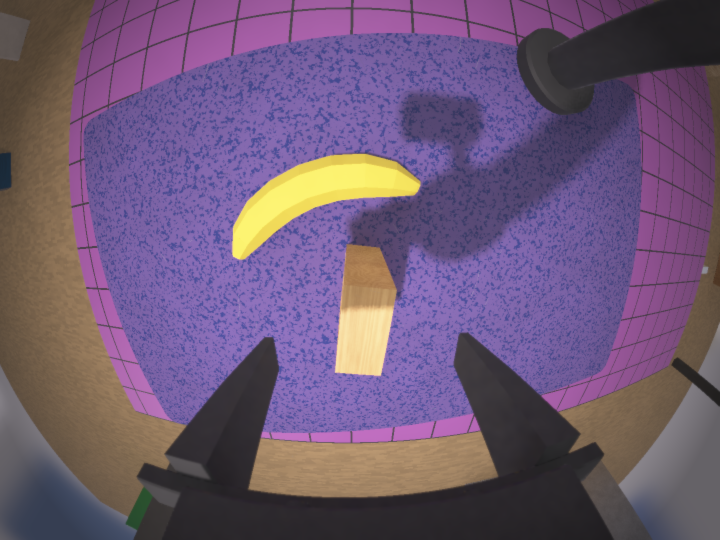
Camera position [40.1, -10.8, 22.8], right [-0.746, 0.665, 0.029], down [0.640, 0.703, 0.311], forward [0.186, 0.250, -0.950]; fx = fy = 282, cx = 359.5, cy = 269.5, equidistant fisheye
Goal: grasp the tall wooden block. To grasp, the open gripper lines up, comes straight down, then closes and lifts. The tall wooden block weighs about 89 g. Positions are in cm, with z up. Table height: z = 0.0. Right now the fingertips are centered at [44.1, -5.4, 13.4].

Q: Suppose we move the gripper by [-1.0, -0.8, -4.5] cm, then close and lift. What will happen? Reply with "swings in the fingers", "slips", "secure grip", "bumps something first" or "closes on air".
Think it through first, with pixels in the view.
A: Open fingertips: [297, 285] and [436, 282]
Their height above the table: 8.9 cm
Way in: clear.
The fingers overlap it by 0.4 cm from their tips.
Width at the pads: 2.8 cm
Once gripped, the pads press on it head-on.
Weight: about 89 g
Center of mass: [361, 300], 2.6 cm horizontally from the middle of where it's gripped
The pads can hold that.
Answer: secure grip

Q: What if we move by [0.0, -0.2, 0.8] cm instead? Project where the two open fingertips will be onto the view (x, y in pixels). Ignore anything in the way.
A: [268, 361] and [459, 356]

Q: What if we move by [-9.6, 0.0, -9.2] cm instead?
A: [411, 186] and [509, 192]
